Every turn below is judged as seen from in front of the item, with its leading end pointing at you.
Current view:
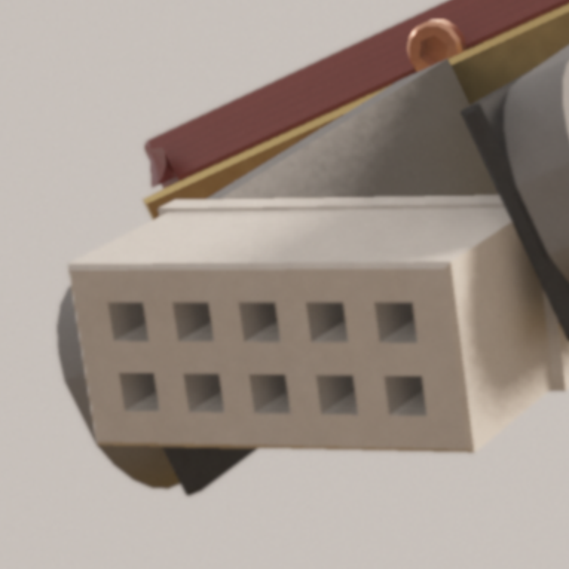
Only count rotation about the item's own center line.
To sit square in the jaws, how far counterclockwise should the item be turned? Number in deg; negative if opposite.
20

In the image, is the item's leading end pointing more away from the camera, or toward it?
Toward

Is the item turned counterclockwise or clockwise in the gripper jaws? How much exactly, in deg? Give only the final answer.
Clockwise, 20°
